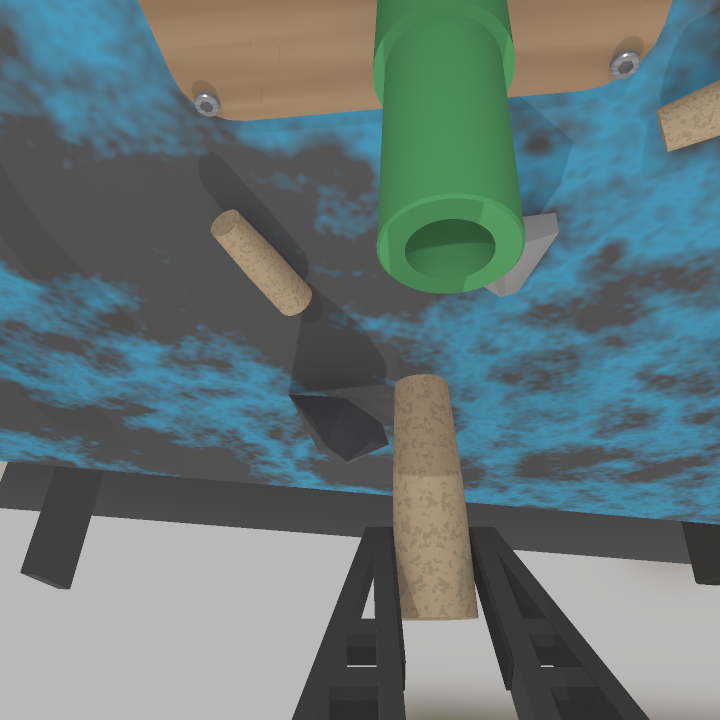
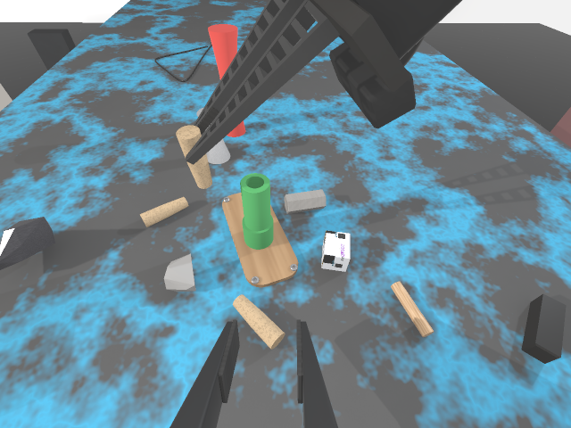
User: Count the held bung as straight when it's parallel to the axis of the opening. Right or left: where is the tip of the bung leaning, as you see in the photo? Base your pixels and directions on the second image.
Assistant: right

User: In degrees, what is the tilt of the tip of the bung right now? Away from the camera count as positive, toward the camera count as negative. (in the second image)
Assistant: +3°

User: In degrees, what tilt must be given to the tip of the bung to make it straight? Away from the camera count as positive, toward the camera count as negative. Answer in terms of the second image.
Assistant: -3°

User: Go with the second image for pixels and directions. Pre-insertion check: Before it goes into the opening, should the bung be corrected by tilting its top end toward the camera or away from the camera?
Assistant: Its top end should be tilted 3° away from the camera.

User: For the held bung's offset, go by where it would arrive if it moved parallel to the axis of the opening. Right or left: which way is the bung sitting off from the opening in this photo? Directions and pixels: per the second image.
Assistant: left

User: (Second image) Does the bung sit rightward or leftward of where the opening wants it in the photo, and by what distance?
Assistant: Leftward, 31.3 mm

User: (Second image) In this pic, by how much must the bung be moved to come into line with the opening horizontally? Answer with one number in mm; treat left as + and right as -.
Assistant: -31.3 mm
